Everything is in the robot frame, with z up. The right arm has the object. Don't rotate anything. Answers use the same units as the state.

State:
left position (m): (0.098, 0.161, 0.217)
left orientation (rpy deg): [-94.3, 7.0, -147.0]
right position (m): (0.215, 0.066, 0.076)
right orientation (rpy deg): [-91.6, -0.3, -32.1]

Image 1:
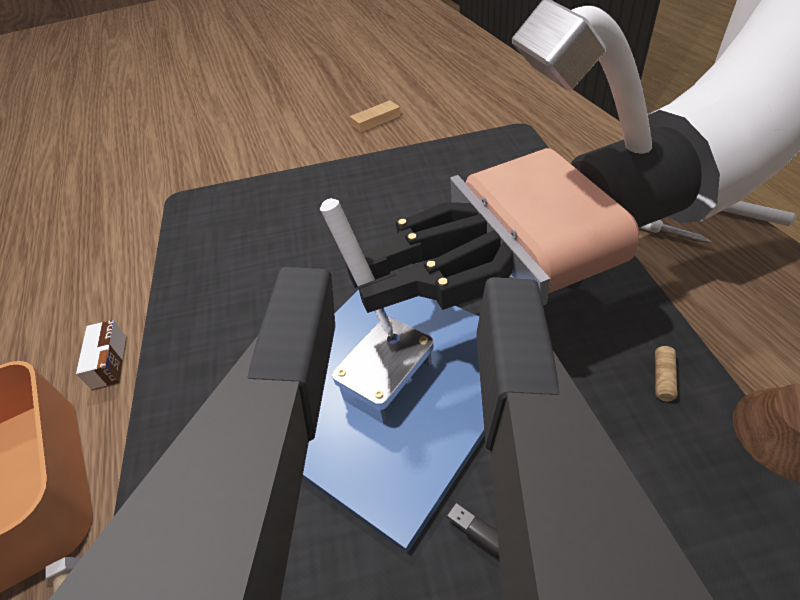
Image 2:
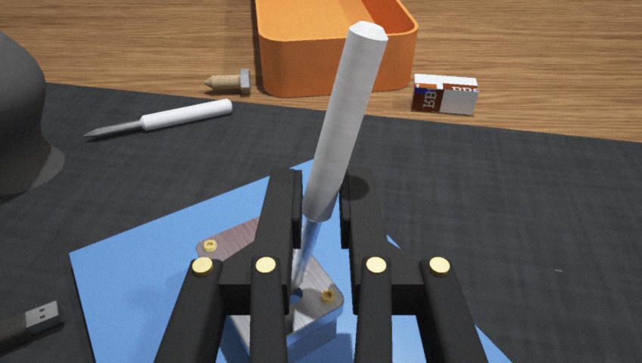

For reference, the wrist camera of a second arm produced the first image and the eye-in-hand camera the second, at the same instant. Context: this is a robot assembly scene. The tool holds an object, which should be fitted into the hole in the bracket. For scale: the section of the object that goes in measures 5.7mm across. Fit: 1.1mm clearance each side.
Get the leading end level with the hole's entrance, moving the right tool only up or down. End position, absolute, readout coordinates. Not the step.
(0.215, 0.066, 0.076)
